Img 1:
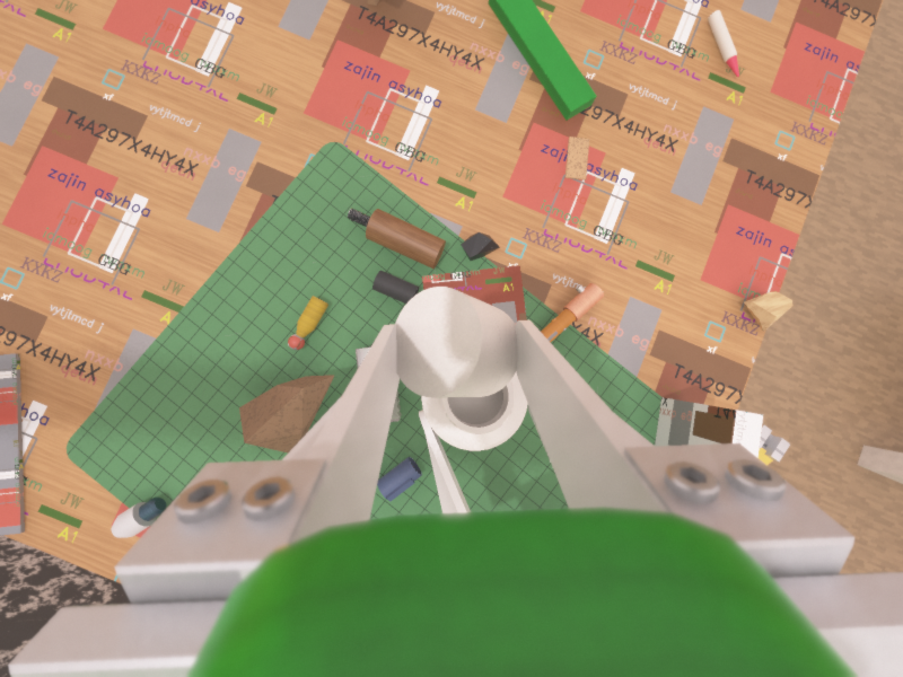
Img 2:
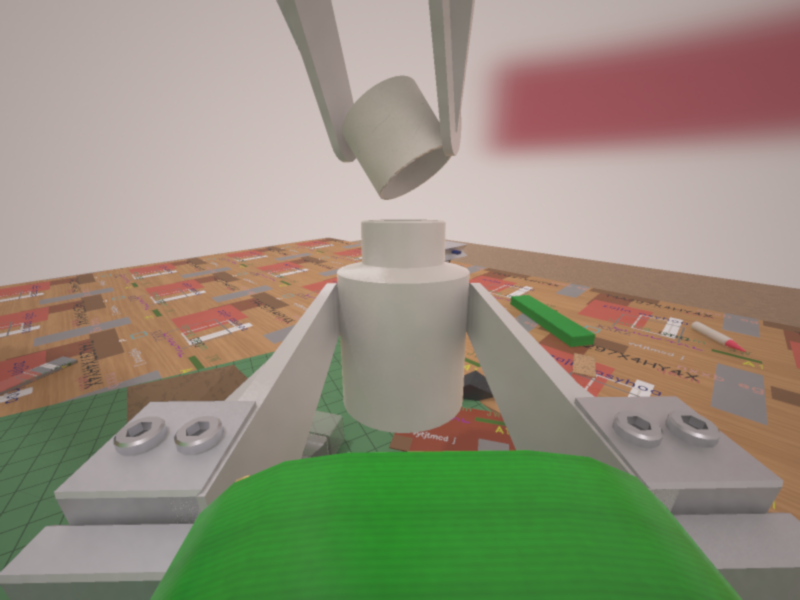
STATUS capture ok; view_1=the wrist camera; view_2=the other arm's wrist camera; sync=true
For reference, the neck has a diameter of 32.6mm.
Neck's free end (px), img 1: x=478, y=396
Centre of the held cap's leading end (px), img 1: x=478, y=350
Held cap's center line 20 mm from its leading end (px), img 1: x=450, y=344
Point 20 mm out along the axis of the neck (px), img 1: x=482, y=396
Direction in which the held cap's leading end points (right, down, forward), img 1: [0.55, 0.13, 0.83]
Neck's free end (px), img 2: x=403, y=220
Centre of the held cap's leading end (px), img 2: x=416, y=174
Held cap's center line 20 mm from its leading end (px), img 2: x=392, y=133
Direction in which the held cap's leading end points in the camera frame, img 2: [0.51, 0.86, 0.01]
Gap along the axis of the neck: 18.3 mm
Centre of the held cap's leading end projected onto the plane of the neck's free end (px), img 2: x=416, y=219
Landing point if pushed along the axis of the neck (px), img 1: x=475, y=355
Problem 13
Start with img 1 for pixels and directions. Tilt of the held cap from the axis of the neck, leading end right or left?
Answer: Right
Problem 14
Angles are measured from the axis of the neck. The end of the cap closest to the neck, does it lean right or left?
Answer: It leans right.
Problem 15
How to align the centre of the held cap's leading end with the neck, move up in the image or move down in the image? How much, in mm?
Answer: 17.9 mm down
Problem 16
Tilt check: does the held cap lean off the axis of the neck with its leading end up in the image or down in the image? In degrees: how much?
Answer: 0 degrees
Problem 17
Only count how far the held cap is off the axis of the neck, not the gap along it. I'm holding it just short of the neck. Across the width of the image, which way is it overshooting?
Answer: To the left.
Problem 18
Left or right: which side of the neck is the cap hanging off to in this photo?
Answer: left
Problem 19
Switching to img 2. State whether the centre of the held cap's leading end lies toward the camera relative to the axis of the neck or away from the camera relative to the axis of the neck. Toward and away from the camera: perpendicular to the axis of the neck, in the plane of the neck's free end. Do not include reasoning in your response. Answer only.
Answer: Away
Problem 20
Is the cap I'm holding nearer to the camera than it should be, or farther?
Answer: It's farther than it should be.
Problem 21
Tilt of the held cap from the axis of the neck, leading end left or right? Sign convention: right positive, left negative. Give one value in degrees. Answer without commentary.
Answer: 31
